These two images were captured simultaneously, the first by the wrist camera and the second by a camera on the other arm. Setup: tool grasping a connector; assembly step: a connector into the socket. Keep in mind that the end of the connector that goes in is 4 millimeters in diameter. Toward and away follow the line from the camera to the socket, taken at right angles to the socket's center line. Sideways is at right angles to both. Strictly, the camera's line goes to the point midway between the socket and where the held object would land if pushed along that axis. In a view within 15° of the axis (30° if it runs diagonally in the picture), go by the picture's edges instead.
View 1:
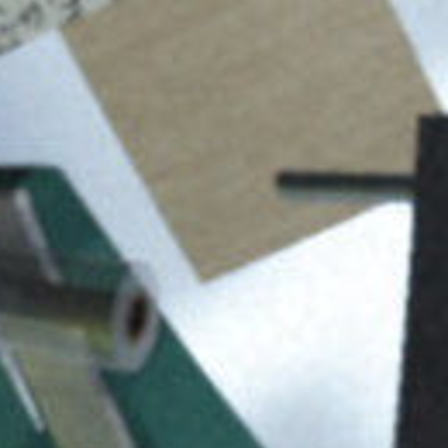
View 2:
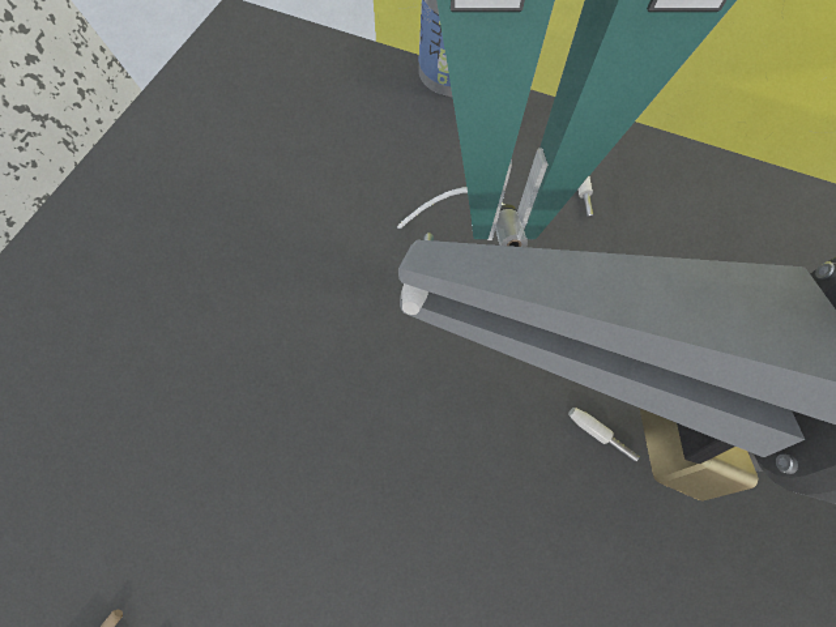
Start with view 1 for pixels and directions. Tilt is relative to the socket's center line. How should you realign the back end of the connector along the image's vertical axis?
Tilt it down

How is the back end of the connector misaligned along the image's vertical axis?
Tilted up

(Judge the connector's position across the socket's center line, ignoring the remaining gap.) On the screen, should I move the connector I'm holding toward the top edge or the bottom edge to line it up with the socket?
bottom

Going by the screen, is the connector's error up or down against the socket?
The error is up on the screen.

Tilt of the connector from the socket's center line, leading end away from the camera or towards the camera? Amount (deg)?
towards, 8.5 deg

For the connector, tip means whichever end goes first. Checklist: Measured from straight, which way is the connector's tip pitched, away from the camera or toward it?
The tip is pitched 8.5° toward the camera.

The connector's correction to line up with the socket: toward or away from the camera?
Toward
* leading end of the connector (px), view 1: (275, 184)
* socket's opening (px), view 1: (137, 317)
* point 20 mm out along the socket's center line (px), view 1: (335, 346)
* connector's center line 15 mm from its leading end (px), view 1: (396, 188)
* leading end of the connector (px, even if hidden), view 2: (429, 236)
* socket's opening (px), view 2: (514, 245)
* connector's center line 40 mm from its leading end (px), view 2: (410, 307)
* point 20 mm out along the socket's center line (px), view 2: (524, 278)
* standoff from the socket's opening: 2.4 mm
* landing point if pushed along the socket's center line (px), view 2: (429, 233)
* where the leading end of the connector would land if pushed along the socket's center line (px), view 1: (257, 183)

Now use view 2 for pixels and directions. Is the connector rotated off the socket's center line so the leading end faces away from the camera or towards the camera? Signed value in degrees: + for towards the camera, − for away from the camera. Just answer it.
-4.6
